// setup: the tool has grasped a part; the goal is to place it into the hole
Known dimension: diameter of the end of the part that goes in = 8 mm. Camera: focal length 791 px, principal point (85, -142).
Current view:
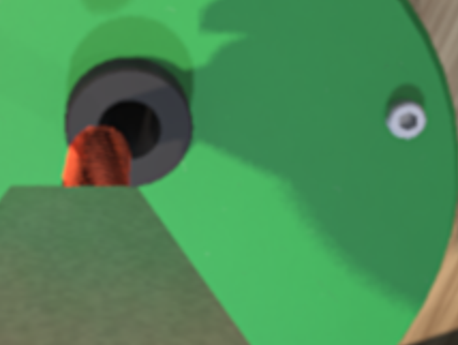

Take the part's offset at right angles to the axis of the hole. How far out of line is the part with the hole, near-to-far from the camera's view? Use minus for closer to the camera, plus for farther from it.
-1 mm

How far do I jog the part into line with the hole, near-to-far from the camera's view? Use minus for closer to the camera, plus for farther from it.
+1 mm

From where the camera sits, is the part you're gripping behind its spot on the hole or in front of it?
In front

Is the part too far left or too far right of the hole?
left

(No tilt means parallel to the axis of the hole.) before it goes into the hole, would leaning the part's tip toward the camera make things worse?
no

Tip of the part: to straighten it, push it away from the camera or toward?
Toward

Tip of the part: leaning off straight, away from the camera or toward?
Away

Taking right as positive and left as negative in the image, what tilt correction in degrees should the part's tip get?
-4.0°

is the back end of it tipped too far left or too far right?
left

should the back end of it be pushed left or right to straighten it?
right
